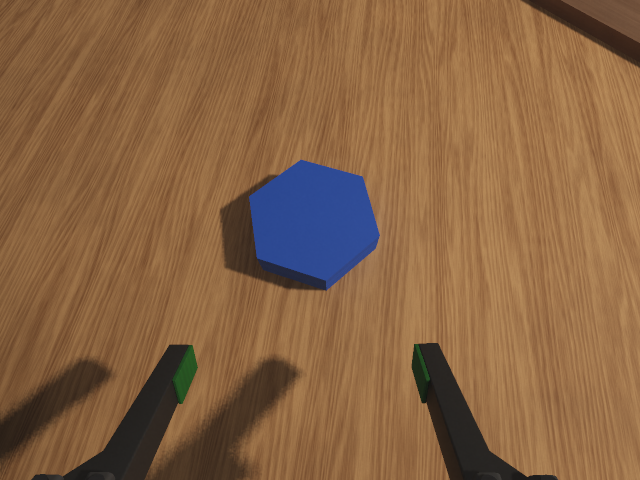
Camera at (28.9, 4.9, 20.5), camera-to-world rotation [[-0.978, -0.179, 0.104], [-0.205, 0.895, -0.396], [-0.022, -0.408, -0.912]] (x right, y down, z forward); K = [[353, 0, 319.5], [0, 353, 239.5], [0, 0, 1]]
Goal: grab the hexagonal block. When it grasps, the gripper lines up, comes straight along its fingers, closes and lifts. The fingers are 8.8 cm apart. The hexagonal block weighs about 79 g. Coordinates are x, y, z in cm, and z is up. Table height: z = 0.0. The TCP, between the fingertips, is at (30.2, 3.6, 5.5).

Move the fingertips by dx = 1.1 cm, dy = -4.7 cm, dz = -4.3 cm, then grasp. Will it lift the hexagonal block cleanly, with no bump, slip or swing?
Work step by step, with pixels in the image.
Open fingertips: (231, 275) and (385, 274)
Their height above the table: 1.2 cm
Way in: clear.
The fingers overlap it by 0.9 cm from their tips.
They meet a corner or a slope.
That's too steep for friction to hold.
Answer: No
